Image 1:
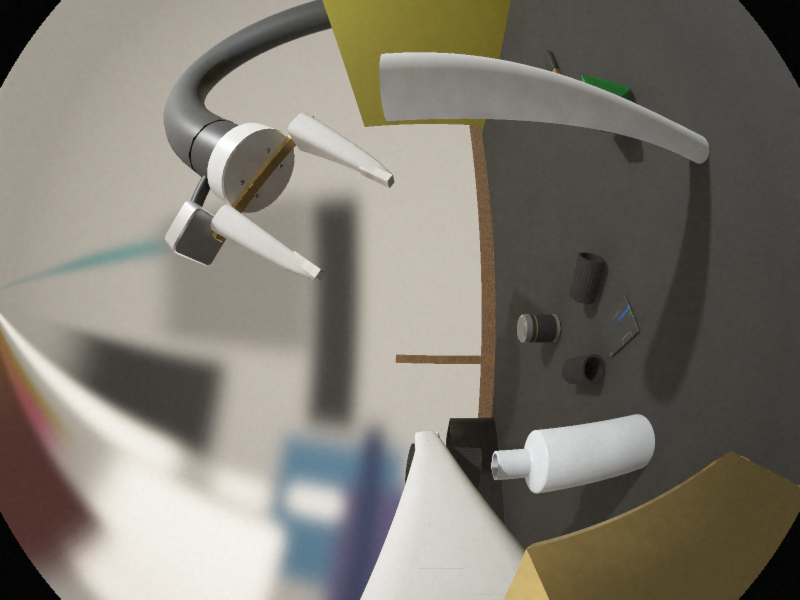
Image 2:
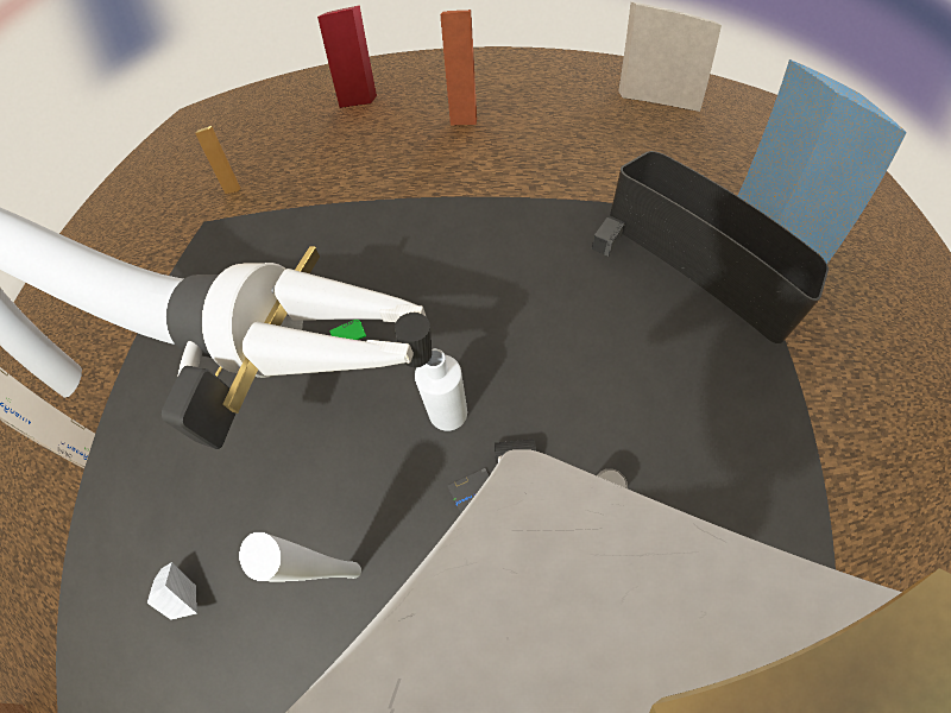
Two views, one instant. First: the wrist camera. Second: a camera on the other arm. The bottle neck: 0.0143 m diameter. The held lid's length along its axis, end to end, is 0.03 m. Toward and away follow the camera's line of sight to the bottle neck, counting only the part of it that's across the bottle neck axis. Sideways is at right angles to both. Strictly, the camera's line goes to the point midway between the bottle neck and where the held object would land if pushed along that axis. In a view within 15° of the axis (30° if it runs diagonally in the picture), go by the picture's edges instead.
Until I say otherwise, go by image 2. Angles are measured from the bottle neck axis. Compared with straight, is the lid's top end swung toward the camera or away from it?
The top end is swung toward the camera.

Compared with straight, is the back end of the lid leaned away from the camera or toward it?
Toward the camera

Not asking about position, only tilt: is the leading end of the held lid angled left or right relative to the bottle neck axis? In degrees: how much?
Left, 5°

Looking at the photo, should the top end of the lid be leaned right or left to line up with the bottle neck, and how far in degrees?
Left, 5°

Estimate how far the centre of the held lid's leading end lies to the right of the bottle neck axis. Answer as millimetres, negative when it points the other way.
-9.9

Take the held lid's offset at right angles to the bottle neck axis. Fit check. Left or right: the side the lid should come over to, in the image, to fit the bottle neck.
Right

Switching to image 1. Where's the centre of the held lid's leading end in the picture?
(478, 470)

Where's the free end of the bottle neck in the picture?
(495, 465)

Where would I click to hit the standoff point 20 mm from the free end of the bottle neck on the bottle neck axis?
(452, 467)

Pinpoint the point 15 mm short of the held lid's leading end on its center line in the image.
(443, 468)

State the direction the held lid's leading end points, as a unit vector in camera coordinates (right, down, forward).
[0.98, 0.03, -0.21]

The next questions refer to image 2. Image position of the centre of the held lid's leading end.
(416, 353)

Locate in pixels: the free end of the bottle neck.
(433, 358)

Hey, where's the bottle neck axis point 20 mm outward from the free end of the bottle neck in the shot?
(429, 340)

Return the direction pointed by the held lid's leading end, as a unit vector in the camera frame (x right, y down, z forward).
[-0.06, 0.49, 0.87]

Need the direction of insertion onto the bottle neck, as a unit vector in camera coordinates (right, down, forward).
[0.05, 0.53, 0.85]

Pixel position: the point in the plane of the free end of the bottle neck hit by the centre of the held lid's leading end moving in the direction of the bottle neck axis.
(418, 361)

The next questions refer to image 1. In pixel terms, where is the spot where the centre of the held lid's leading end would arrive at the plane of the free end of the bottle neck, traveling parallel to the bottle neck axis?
(500, 468)

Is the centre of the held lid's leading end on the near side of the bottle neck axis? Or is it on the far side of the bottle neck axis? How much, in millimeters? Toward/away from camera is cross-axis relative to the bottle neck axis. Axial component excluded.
Near side, 9.8 mm
